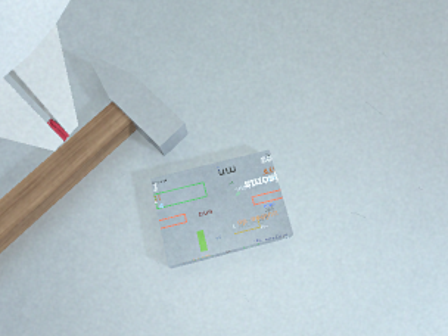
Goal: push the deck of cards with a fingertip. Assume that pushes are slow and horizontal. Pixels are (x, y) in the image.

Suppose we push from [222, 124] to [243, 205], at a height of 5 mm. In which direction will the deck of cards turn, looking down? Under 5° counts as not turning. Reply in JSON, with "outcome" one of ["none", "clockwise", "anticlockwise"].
{"outcome": "clockwise"}

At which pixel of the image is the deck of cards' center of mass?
[221, 208]

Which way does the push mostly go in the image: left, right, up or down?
down
